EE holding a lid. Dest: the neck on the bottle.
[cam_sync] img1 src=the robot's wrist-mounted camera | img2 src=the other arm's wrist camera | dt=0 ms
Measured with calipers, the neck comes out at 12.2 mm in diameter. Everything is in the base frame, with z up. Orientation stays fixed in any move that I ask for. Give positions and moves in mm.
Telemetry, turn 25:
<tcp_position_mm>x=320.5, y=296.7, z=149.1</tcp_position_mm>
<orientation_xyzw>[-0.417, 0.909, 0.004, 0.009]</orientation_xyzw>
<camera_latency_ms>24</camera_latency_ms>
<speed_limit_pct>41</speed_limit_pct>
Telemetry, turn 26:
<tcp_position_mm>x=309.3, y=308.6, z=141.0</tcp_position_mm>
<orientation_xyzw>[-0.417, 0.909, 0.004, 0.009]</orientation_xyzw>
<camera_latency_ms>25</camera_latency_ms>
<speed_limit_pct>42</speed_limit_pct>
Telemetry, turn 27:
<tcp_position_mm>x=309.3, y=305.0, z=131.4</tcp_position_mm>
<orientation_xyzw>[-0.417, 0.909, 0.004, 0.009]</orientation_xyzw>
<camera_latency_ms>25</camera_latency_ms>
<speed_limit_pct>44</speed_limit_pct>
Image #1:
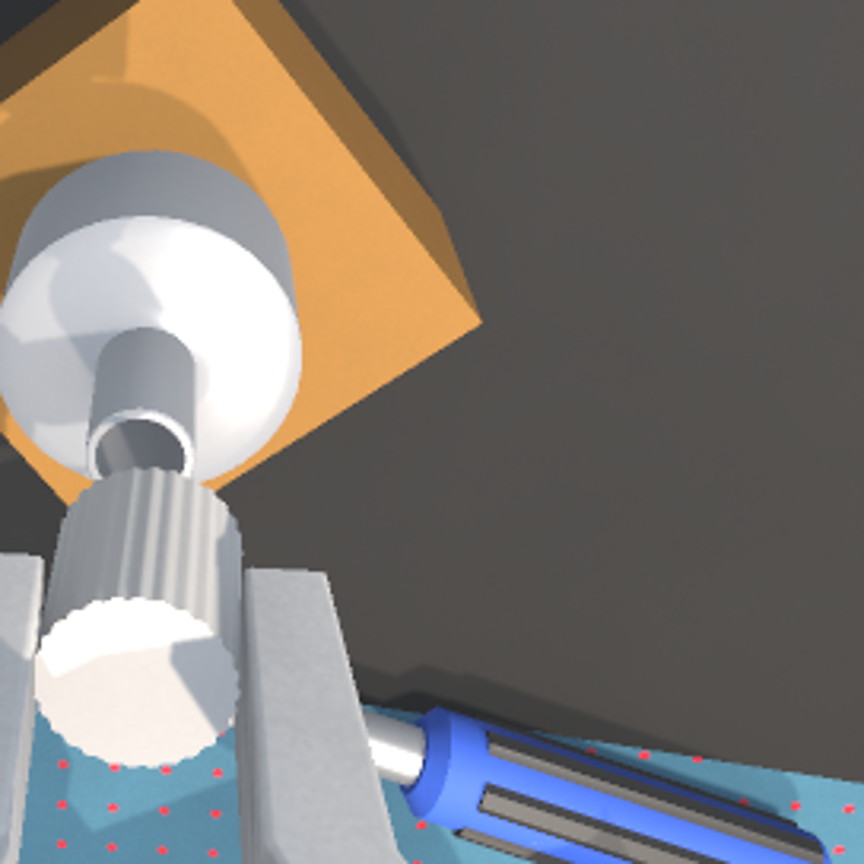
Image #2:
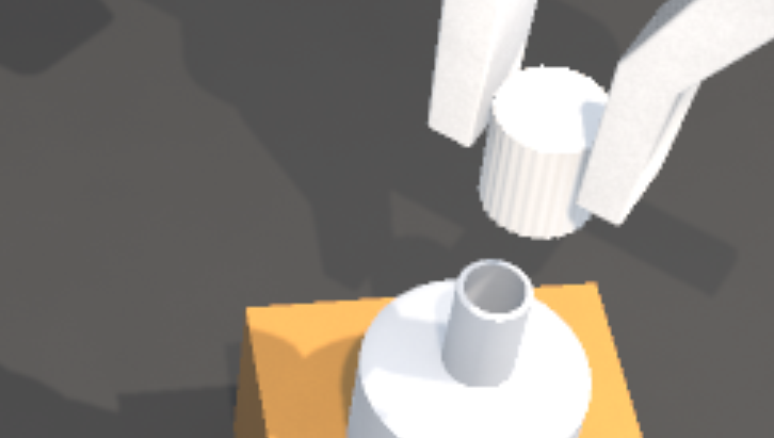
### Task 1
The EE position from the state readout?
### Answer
x=309.3, y=305.0, z=131.4
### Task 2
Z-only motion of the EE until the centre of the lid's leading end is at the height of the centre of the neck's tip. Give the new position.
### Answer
x=309.3, y=305.0, z=111.1
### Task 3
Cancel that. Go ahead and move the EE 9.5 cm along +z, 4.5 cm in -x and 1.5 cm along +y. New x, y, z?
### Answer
x=264.3, y=320.0, z=226.4
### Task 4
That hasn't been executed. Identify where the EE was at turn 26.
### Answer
x=309.3, y=308.6, z=141.0
